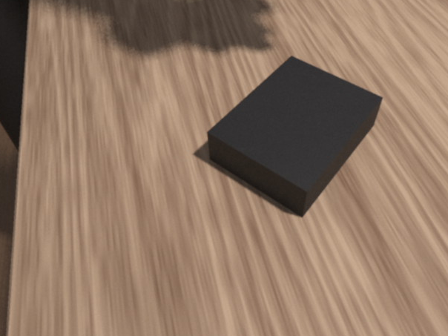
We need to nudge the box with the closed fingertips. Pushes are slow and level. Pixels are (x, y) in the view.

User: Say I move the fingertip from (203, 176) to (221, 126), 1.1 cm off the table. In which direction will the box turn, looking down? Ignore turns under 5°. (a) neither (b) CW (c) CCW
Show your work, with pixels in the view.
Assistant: In the view, it goes mostly up.
The center of mass is at (296, 128).
The push's line passes left of the center of mass.
Pushing up, left of the center of mass, turns it clockwise.
Answer: b
